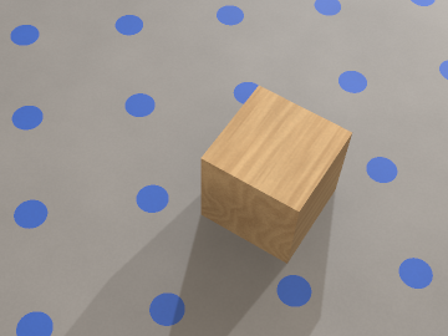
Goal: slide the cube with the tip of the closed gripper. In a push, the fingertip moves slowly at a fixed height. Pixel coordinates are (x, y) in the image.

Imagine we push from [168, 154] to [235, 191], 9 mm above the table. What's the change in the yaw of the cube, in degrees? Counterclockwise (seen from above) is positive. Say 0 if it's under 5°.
27
